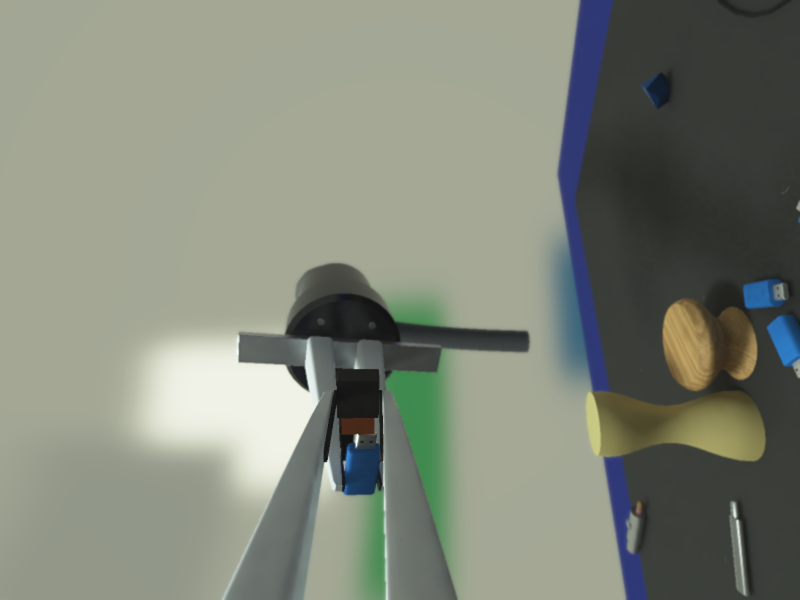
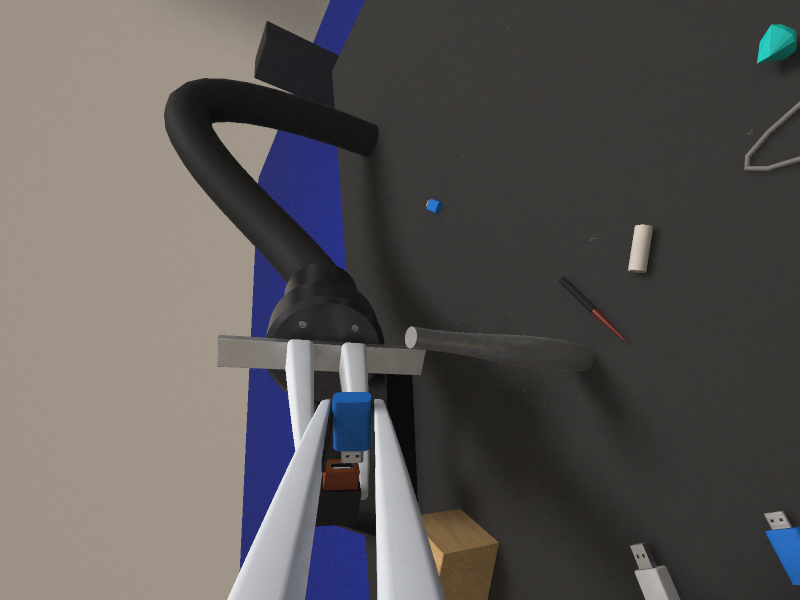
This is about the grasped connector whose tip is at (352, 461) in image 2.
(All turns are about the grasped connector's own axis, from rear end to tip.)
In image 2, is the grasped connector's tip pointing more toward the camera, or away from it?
away
